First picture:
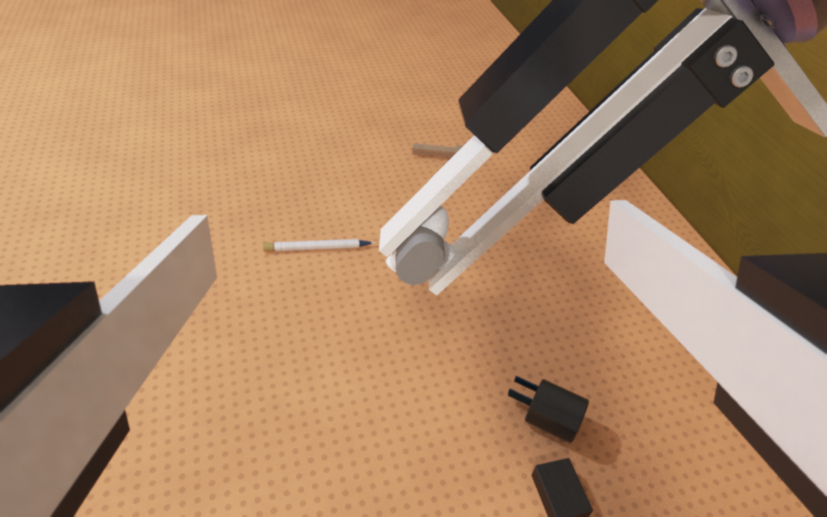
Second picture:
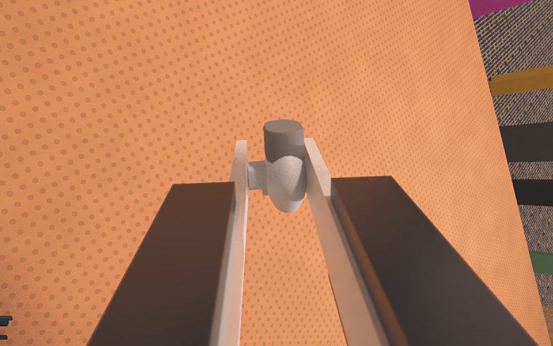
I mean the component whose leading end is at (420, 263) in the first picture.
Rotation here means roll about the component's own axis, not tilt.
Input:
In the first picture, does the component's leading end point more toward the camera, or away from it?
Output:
Toward
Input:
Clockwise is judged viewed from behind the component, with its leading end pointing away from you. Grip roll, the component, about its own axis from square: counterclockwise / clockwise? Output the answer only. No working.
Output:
Clockwise
